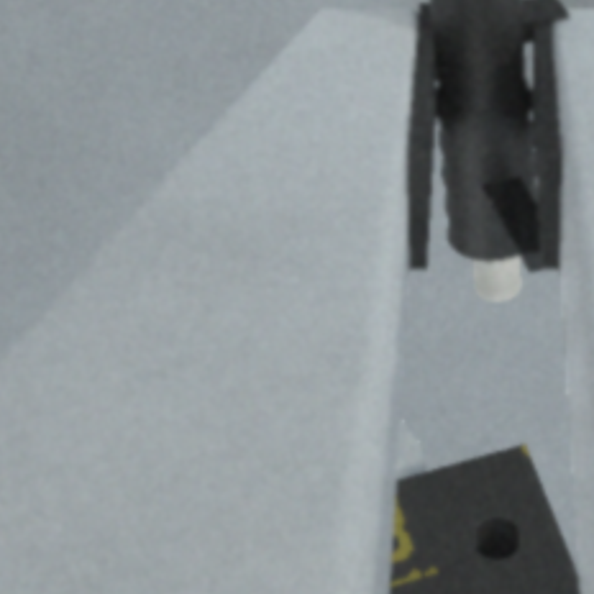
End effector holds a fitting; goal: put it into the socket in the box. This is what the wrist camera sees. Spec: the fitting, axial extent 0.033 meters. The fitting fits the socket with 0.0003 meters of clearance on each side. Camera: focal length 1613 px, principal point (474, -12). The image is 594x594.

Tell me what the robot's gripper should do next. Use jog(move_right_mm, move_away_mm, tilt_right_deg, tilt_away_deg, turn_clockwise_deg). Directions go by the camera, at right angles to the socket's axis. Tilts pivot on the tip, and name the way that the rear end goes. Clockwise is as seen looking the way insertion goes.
jog(0.1, -6.6, 4, -11, 0)
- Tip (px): (498, 287)
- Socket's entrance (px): (497, 538)
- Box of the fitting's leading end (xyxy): [475, 273, 521, 302]
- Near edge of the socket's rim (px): (496, 559)
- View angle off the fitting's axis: 51 degrees
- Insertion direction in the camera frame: [0.00, 0.77, 0.64]
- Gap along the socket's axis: 27.4 mm
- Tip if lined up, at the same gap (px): (498, 351)
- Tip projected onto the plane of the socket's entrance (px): (496, 475)
